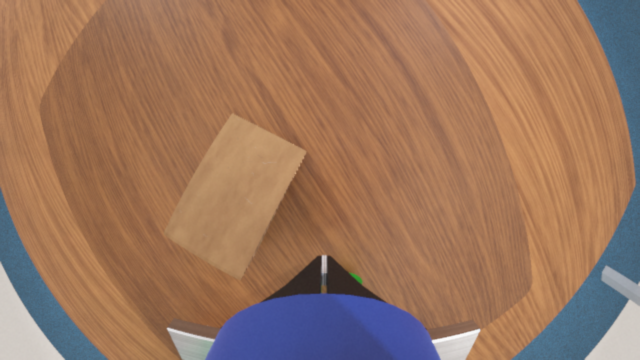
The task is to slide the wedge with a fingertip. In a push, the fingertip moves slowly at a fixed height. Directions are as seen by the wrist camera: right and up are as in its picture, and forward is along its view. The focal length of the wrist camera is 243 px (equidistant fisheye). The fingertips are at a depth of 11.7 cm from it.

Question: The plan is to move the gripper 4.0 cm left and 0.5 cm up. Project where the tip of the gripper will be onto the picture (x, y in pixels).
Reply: (246, 249)

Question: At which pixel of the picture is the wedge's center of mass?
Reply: (230, 205)

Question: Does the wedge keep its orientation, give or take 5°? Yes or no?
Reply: No

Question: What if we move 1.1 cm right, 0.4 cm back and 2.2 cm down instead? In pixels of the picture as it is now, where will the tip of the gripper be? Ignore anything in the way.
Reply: (344, 301)

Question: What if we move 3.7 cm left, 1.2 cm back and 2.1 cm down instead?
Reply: (248, 305)

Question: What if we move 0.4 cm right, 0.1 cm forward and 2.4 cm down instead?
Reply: (330, 301)

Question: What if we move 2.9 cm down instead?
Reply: (323, 310)
